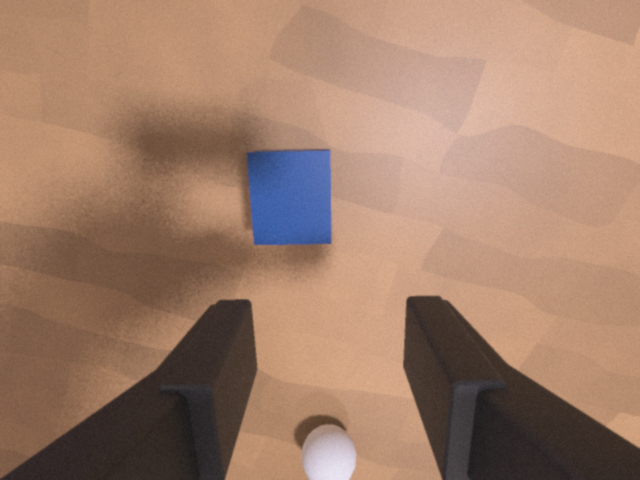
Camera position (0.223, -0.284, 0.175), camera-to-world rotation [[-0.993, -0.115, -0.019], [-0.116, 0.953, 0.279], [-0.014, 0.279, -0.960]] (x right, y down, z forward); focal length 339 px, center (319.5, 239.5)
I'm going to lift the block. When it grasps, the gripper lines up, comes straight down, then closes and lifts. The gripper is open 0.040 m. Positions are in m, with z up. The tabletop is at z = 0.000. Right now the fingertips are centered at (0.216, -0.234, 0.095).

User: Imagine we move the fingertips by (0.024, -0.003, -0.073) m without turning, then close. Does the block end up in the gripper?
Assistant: No

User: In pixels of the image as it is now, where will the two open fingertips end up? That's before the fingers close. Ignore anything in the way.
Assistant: (234, 240) and (319, 238)

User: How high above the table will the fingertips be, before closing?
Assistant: 0.022 m
